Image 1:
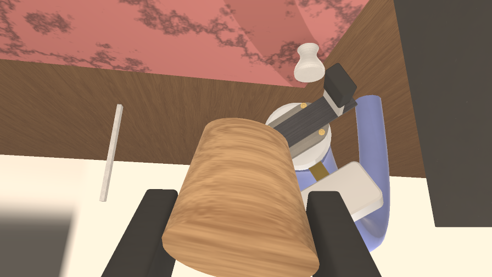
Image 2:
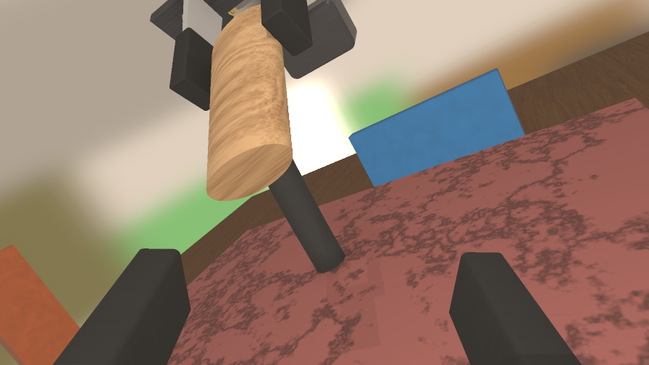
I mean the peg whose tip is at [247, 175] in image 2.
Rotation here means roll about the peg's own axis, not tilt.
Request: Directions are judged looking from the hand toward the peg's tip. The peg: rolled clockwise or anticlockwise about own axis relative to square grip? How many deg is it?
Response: Clockwise, 12.8 degrees

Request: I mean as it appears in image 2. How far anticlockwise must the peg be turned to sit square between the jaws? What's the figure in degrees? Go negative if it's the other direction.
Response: -12.8

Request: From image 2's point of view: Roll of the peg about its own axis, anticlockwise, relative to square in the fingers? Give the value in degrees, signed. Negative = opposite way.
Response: 12.8
